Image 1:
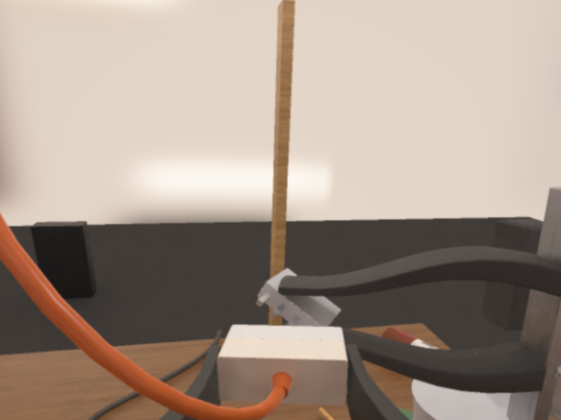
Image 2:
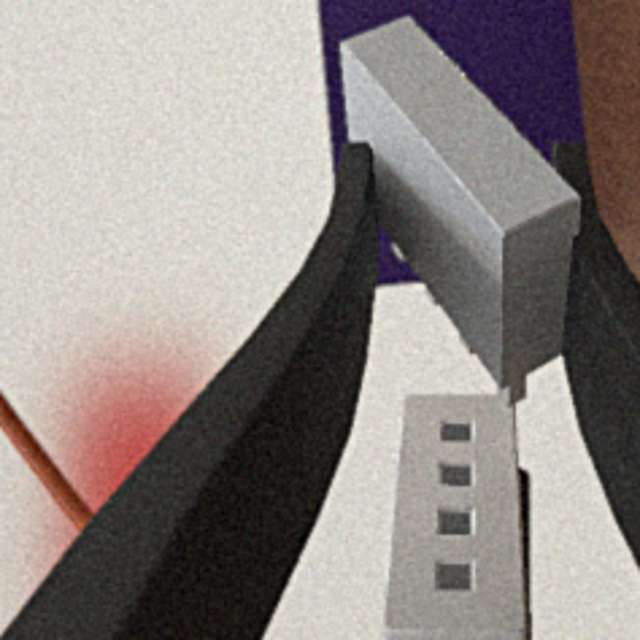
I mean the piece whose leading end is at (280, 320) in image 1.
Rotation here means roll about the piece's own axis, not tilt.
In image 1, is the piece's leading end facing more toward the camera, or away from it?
Toward
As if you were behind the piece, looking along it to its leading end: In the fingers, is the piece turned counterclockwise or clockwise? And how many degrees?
31.8° counterclockwise
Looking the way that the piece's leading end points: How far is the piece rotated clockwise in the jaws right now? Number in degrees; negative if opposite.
-31.8
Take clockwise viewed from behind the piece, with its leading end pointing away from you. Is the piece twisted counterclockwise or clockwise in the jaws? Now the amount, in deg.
31.8° counterclockwise
